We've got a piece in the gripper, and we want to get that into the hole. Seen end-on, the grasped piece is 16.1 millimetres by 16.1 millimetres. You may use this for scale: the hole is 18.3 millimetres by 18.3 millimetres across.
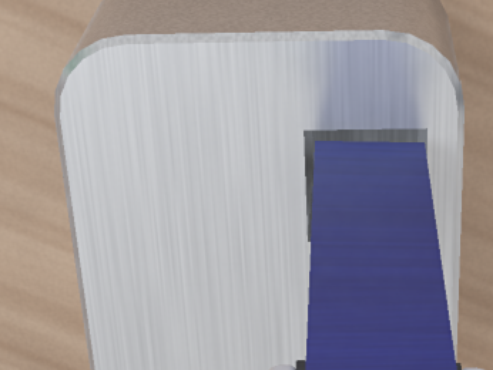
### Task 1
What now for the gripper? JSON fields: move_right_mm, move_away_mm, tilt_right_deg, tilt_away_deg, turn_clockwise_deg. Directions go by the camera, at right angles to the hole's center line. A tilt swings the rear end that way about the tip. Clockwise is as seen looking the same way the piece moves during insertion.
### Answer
{"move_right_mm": -0.3, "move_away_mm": 0.3, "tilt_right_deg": -1, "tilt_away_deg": 0, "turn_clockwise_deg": -2}
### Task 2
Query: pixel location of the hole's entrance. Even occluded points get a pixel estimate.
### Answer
(366, 186)
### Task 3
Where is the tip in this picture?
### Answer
(368, 189)
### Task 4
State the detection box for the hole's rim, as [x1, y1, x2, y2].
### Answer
[303, 128, 427, 241]
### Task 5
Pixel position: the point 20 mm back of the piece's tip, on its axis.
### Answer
(370, 250)
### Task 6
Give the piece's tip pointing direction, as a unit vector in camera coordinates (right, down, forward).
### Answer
[0.01, -0.53, 0.85]
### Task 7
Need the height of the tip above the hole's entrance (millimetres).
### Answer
1.8
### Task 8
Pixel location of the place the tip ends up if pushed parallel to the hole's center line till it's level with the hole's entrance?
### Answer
(368, 184)
